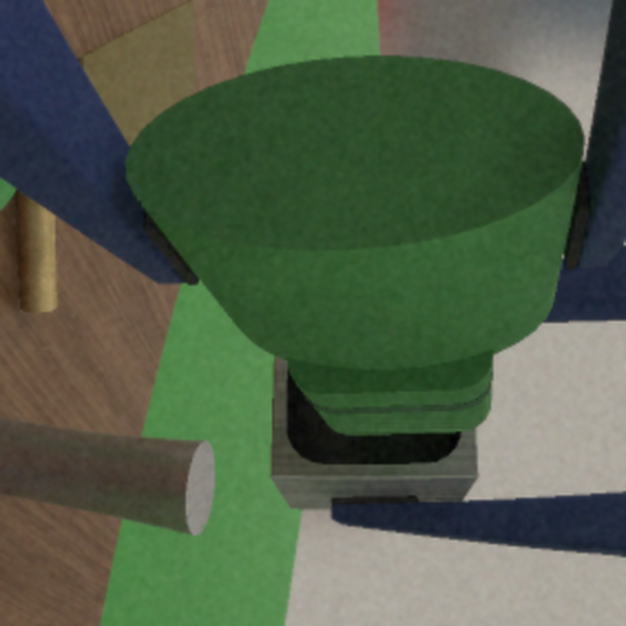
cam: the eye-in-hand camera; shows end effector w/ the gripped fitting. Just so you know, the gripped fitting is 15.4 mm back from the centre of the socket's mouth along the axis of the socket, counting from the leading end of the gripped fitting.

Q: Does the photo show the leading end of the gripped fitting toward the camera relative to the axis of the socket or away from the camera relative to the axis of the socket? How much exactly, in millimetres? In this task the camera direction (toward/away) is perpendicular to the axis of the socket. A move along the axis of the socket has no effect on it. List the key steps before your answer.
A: Tip at (405, 353), socket at (373, 378)
Gap along the axis ≈ 15.4 mm
Pushed straight in, it lands at (402, 378)
Its miss has a component of 2.5 px away from the camera
Scale that way ≈ 5.14 px/mm
Offset = 2.5 / 5.14 = 0.5 mm
=> 0.5 mm away

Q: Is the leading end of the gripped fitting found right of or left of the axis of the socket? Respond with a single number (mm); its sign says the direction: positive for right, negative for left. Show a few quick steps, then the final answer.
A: Tip at (405, 353), socket at (373, 378)
Gap along the axis ≈ 15.4 mm
Pushed straight in, it lands at (402, 378)
Its miss has a component of 28.8 px right
Scale that way ≈ 5.36 px/mm
Offset = 28.8 / 5.36 = 5.4 mm
=> 5.4

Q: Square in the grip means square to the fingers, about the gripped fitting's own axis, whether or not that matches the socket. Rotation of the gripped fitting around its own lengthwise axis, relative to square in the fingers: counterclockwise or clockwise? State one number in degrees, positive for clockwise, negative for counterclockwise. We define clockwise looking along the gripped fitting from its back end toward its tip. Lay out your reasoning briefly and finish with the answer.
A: Across its tip, its midline runs from (327, 356) to (485, 350)
Square in the fingers, that would run from (327, 356) to (485, 350)
So it's rolled about 0°
=> 0

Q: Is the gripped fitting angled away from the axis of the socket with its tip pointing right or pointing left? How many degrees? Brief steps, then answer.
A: Tip at (405, 353)
50 mm back along its center line: (371, 234)
If it were straight, that would be at (421, 227)
The difference has a component of 49.3 px left
At about 8.38 px/mm, that's 49.3 / 8.38 = 5.9 mm
Its back end leans asin(5.9 / 50) = 7° that way, so its tip points right
=> 7 degrees right

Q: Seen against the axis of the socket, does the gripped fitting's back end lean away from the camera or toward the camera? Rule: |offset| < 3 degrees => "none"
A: none

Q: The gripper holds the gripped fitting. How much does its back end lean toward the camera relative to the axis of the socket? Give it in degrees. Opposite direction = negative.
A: 1
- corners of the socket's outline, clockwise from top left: (289, 296), (457, 297), (463, 463), (285, 463)
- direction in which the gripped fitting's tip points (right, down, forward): [0.03, 0.39, 0.92]
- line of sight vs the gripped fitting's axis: 17 degrees
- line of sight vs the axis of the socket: 16 degrees
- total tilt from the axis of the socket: 7 degrees
